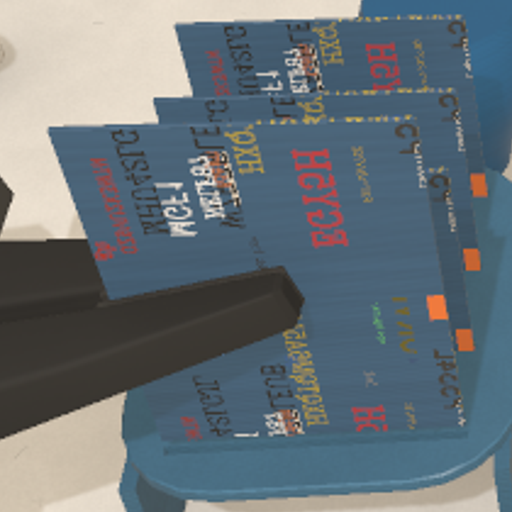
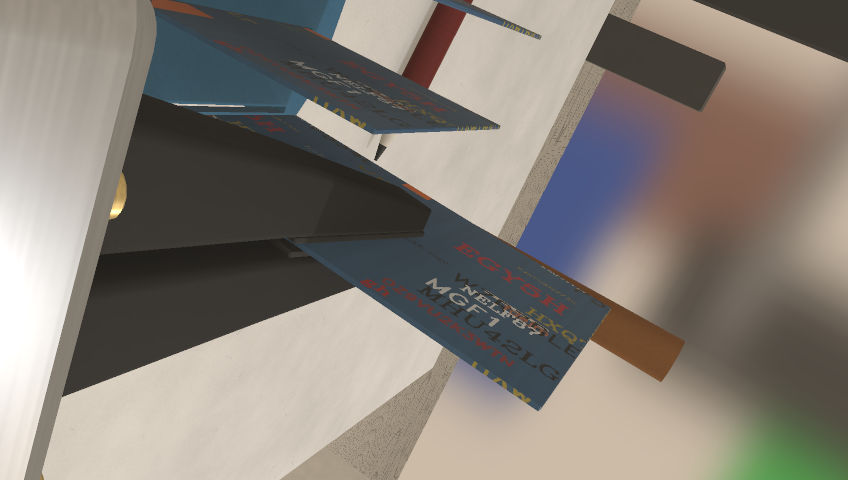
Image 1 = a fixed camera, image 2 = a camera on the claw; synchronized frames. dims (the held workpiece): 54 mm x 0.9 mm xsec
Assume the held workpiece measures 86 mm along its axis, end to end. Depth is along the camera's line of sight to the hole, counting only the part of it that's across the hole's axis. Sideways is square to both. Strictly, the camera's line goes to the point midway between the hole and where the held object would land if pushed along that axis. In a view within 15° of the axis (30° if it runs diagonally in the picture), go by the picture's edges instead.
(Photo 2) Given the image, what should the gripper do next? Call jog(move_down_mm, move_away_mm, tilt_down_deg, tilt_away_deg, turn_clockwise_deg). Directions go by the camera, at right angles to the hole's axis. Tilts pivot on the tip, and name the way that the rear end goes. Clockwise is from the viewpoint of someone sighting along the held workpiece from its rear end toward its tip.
jog(-0.1, -0.2, -2, -1, 0)
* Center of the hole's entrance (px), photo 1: (317, 442)
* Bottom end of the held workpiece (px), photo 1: (315, 431)
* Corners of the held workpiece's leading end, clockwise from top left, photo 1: (171, 437), (457, 422), (457, 426), (170, 441)
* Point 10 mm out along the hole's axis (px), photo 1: (309, 410)
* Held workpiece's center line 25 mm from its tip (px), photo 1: (294, 353)
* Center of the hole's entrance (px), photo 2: (205, 108)
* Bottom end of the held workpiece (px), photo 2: (218, 116)
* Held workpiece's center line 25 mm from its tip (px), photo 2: (310, 175)
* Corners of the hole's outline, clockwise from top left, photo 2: (98, 101), (284, 106), (282, 112), (95, 110)
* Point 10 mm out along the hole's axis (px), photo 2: (241, 129)
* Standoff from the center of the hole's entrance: 3.6 mm
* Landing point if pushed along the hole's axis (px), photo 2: (205, 109)
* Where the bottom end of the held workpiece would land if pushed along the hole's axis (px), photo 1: (318, 443)
